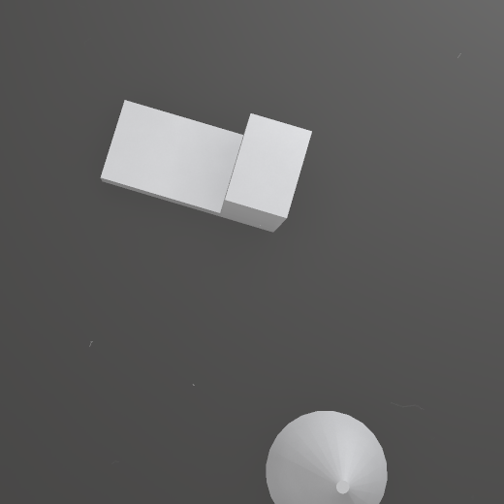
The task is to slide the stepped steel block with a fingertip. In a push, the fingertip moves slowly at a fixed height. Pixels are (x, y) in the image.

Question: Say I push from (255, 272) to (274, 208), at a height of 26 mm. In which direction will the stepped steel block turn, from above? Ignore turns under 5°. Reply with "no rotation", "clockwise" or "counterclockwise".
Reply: counterclockwise
